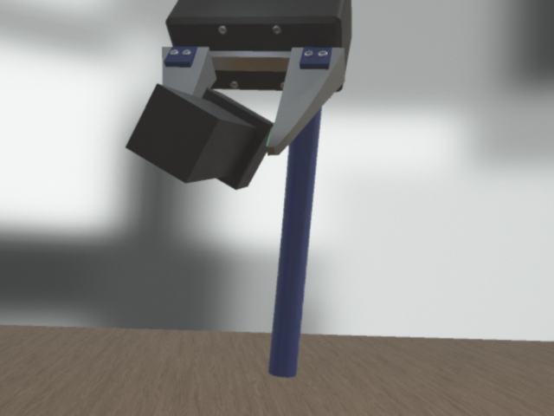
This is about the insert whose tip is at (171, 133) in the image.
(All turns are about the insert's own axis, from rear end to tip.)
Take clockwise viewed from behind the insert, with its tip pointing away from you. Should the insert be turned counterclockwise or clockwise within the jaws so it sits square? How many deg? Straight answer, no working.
27° clockwise
